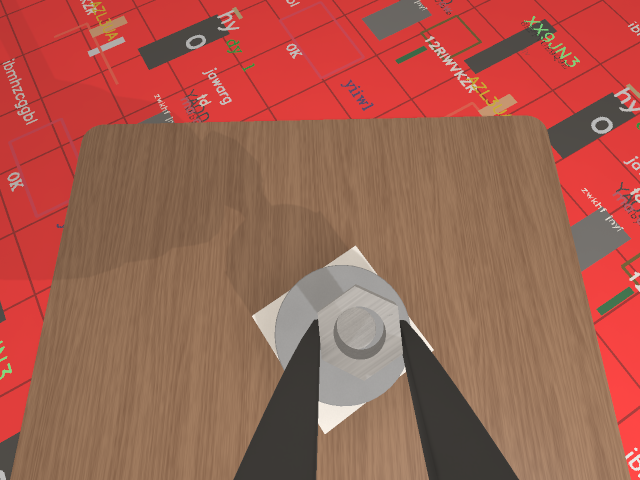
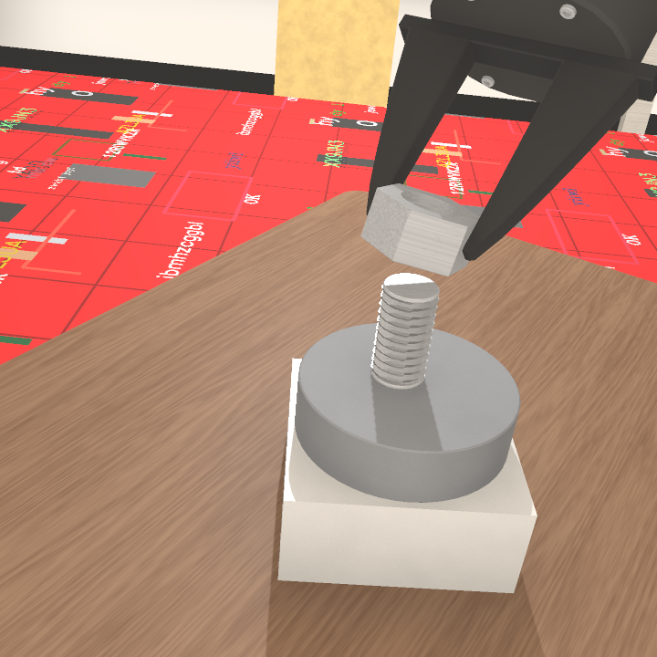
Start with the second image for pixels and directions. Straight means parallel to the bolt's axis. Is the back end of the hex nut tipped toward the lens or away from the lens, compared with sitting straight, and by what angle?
Away from the lens, 9°

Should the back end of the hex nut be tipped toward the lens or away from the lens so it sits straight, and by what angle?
Toward the lens, 9°

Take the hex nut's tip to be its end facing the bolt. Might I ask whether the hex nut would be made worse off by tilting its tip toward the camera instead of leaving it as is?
Yes

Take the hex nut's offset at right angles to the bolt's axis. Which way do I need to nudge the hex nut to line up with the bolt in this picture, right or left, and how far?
Right, 0.9 mm

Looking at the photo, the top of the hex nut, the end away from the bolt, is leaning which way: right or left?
right

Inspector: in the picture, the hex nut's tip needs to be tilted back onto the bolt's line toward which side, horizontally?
Right

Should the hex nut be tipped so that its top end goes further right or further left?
left
